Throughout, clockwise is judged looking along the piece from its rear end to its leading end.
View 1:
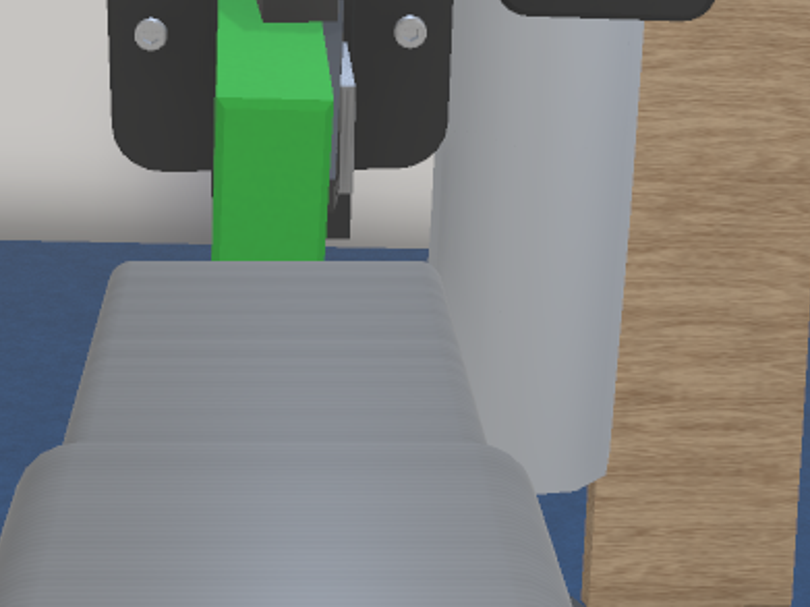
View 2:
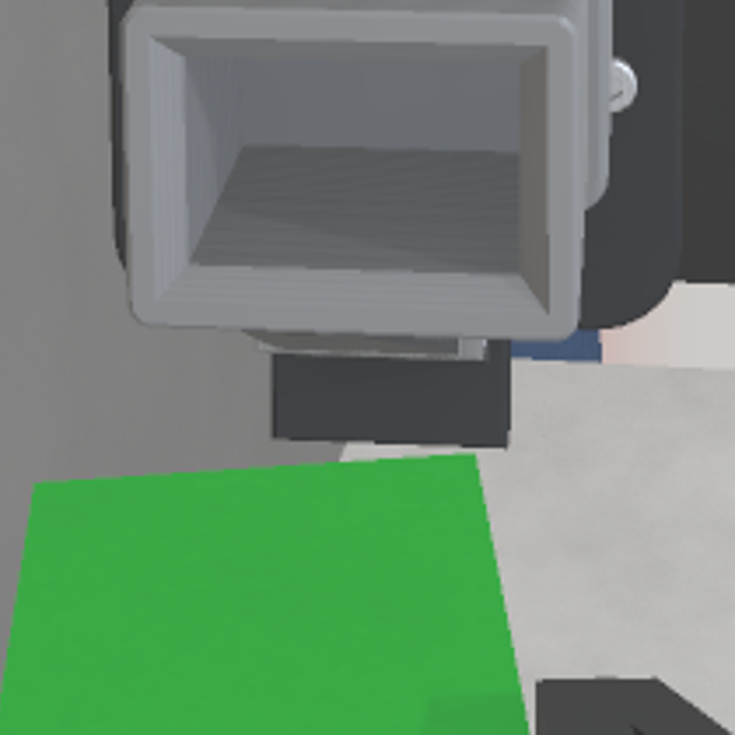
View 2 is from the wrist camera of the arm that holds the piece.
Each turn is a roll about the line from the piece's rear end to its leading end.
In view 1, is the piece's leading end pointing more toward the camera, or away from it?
Toward
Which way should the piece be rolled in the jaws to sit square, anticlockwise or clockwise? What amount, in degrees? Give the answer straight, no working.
Clockwise, 2 deg
